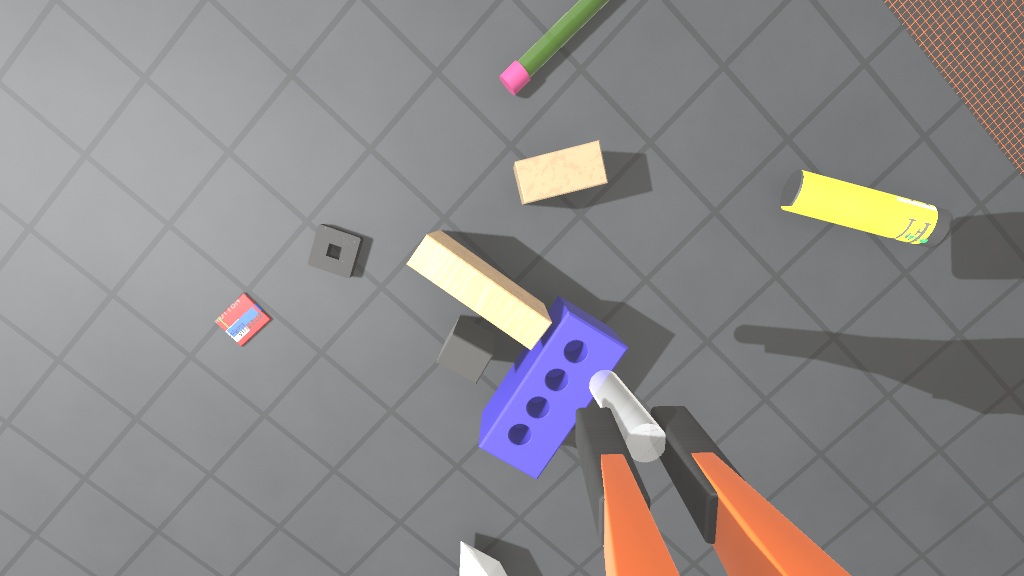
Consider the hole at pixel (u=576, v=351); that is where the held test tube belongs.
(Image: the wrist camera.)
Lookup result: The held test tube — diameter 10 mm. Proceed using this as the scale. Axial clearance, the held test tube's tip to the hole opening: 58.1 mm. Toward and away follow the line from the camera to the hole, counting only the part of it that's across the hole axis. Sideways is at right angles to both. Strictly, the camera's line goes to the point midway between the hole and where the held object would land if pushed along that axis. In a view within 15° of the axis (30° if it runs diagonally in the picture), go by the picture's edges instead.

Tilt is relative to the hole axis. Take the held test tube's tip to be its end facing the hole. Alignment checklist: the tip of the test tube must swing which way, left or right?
right
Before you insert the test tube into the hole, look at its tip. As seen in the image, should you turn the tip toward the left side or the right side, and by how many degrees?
The right side, 2.7 degrees
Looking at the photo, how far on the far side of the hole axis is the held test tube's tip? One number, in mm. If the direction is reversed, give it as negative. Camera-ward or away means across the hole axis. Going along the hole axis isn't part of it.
-8.3
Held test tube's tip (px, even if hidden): (603, 383)
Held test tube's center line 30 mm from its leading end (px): (635, 427)
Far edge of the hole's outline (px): (581, 361)
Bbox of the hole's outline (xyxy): [564, 340, 588, 363]
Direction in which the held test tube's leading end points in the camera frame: [-0.06, -0.16, 0.99]
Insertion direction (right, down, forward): [-0.02, -0.18, 0.98]
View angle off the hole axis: 20.9 deg
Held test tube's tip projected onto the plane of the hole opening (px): (574, 333)
